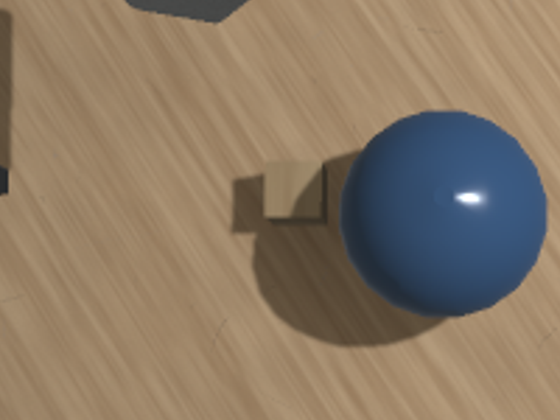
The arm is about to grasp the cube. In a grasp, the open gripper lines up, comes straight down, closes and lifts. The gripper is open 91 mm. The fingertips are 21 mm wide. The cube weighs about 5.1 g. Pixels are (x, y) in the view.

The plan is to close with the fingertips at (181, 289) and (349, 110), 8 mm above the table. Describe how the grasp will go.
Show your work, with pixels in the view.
Way in: clear.
The fingers overlap it by 13 mm from their tips.
Width at the pads: 28 mm
Once gripped, the pads press on it head-on.
Weight: about 5.1 g
Center of mass: (296, 193), 5 mm horizontally from the middle of where it's gripped
The pads can hold that.
Answer: It's held firmly, and lifts cleanly.
